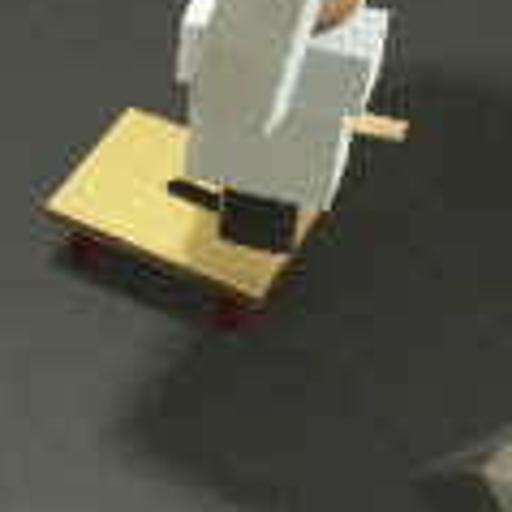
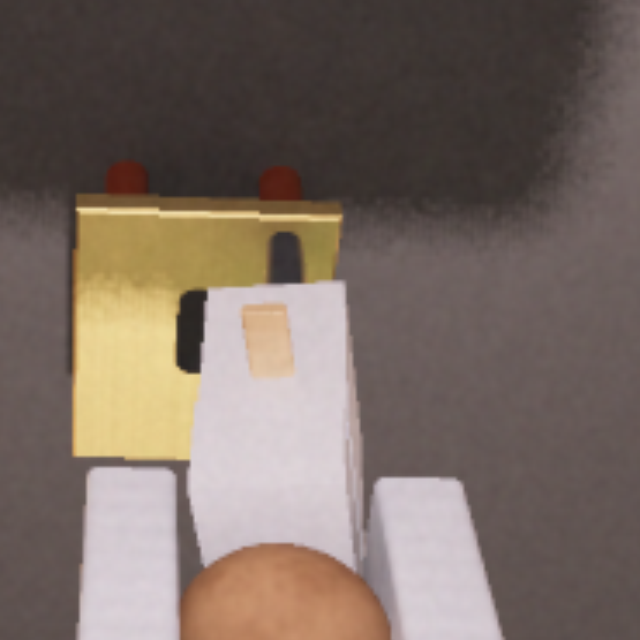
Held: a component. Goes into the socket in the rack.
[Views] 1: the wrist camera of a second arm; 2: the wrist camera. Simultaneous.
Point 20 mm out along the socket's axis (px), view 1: [215, 103]
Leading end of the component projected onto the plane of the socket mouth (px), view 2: [285, 245]
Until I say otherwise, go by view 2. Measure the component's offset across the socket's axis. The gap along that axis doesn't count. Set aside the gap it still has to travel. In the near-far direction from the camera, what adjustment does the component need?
Move it farther from the camera.
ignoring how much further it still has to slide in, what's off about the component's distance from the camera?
it's too close
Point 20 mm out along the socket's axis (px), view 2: [199, 460]
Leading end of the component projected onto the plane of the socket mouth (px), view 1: [251, 261]
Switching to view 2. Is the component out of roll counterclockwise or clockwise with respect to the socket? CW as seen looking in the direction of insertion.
Counterclockwise
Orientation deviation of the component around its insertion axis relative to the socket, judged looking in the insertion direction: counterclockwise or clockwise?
counterclockwise
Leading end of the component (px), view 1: [254, 241]
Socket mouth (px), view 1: [202, 197]
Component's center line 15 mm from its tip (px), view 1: [265, 163]
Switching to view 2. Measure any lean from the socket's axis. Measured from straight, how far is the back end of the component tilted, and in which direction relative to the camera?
3°, away from the camera
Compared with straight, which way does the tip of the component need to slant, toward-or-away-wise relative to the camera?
Away from the camera
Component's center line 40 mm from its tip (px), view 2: [282, 581]
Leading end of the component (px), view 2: [288, 272]
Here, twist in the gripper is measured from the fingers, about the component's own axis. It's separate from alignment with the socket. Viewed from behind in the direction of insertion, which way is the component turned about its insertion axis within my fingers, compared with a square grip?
Anticlockwise
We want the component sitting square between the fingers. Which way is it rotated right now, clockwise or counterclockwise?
Right now it's rotated counterclockwise, by 11°.
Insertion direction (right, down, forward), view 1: [0.02, 0.72, 0.70]
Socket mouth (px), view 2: [196, 332]
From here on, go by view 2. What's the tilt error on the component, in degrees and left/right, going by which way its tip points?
5° right
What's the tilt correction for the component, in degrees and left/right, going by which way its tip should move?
5° left
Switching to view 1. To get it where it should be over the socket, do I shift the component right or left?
left
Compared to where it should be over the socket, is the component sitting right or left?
right
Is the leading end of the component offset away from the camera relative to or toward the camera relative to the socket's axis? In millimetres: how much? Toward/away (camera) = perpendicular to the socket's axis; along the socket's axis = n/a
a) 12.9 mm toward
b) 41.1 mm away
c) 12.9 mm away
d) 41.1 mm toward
a
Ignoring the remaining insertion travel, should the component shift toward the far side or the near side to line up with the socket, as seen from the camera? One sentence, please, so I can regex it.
It should shift toward the far side.
